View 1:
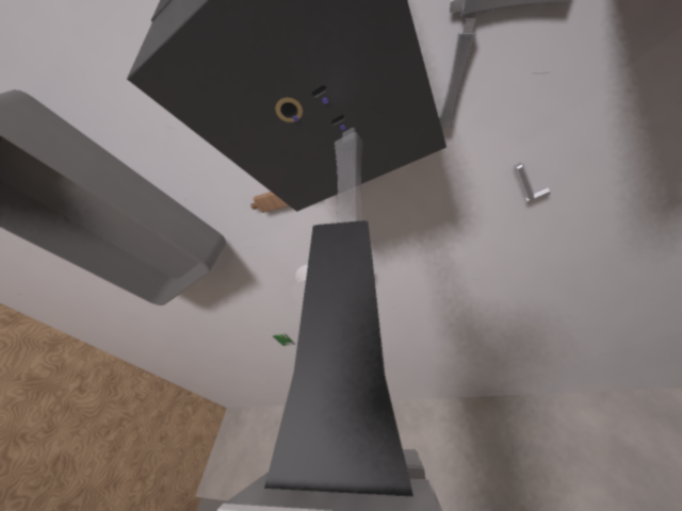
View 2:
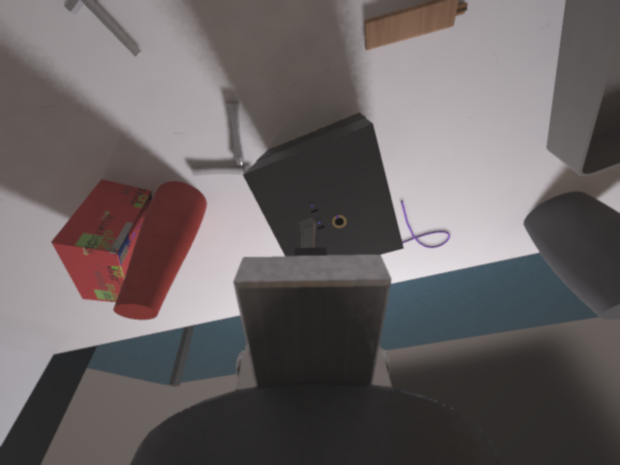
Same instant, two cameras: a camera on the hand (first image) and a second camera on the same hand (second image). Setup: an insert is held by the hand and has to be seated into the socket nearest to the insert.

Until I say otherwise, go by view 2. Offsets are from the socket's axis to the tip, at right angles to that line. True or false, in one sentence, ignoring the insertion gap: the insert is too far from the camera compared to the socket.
True, it is too far from the camera.
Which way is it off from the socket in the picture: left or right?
Left
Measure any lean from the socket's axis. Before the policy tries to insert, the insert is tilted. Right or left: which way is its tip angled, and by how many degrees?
Left, 5 degrees
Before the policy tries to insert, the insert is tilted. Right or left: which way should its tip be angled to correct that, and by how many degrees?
Right, 5 degrees
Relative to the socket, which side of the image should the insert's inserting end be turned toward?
Right
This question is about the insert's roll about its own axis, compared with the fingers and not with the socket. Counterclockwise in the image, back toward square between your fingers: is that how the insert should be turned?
No
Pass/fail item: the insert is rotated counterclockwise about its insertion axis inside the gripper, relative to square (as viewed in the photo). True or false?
True
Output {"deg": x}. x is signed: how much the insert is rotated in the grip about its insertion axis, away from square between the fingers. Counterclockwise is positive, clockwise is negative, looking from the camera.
{"deg": 23}
